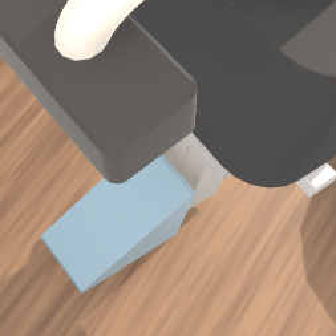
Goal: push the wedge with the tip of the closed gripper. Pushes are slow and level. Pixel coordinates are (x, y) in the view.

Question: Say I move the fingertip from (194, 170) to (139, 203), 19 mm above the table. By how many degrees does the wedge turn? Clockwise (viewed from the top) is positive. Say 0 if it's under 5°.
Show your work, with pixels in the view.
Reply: In the view, it goes mostly left.
The center of mass is at (126, 214). Projected to the push's height, it's at (128, 209).
The push's line passes through the center of mass.
Pushing left, through the center of mass, slides it with almost no turn.
Answer: 0
